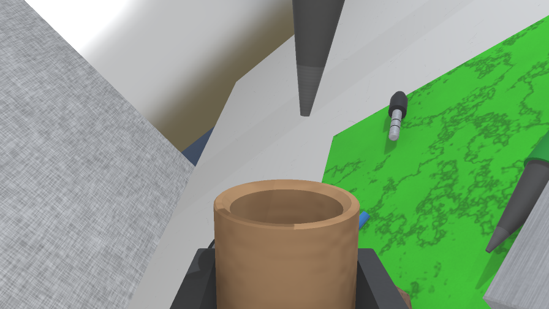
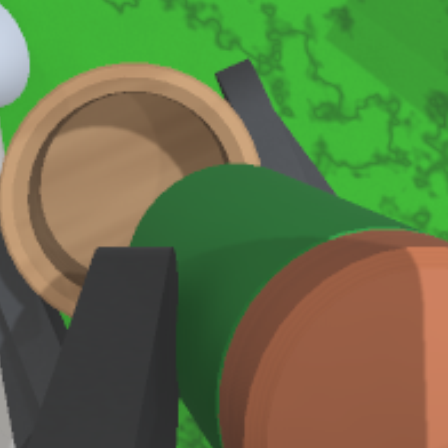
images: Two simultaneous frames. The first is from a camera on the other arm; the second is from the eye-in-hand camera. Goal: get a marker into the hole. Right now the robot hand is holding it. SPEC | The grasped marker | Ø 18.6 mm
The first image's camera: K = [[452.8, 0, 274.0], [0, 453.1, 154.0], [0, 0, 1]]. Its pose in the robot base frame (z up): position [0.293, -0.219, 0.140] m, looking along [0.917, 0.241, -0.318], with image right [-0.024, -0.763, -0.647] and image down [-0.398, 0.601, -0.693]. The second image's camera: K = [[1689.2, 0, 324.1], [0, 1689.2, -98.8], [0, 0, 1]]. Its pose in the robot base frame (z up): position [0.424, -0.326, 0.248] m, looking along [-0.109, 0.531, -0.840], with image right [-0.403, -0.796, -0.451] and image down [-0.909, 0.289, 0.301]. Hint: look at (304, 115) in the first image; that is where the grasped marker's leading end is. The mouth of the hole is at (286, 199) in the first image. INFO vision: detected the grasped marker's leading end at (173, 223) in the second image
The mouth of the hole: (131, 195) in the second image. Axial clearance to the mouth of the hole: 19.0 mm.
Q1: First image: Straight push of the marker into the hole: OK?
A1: Not yet. Swing the marker's rear end 5 degrees left and 4 degrees away from the camera, pivoting on its leading end. Move the marker 3.7 mm left and 3.6 mm away from the camera. Then slide it straight in.
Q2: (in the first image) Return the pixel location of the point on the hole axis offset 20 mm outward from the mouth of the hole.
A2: (286, 107)
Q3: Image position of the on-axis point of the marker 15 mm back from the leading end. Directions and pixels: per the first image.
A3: (313, 38)
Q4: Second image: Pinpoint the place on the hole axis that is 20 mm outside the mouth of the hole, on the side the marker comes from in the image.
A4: (129, 205)
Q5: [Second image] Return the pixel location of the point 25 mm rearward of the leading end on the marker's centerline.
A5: (208, 251)
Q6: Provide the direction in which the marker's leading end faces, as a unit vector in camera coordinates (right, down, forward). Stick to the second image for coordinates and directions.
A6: [-0.22, 0.08, 0.97]
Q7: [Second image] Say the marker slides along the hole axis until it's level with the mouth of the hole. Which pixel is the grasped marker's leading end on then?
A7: (171, 212)
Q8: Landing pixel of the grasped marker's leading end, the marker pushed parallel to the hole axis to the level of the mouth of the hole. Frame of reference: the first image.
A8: (303, 205)
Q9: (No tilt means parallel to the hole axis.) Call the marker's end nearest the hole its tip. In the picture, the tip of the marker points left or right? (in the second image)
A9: left
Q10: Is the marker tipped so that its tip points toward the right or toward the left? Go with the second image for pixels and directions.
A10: Its tip points toward the left.
